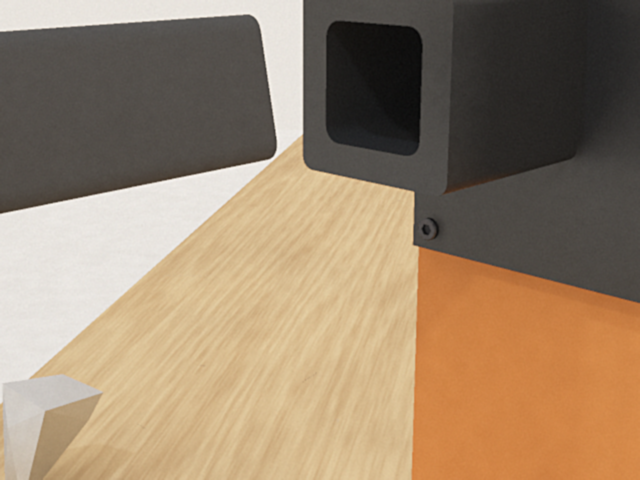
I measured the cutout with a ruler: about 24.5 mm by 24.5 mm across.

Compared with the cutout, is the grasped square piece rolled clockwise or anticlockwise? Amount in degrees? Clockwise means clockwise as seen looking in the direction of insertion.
anticlockwise, 11°
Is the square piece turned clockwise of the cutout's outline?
No.
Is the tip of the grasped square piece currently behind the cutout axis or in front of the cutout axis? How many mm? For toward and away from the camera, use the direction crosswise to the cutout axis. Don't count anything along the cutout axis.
in front, 1 mm
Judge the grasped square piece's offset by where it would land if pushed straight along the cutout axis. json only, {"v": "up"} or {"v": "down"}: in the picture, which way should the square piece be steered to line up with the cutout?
{"v": "down"}
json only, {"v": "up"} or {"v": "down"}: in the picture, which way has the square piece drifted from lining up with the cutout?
{"v": "up"}
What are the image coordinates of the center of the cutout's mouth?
x=371, y=87
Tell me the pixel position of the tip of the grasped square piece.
x=221, y=93
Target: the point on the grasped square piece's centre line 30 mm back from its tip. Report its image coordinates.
x=68, y=114
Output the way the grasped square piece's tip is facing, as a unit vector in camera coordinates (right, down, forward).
[0.69, -0.20, 0.69]
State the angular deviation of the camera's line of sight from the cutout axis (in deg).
42°
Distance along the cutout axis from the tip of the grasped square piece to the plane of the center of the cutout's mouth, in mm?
38 mm
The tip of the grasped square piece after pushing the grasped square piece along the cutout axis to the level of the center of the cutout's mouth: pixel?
x=371, y=72
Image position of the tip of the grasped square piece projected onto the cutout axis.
x=222, y=109
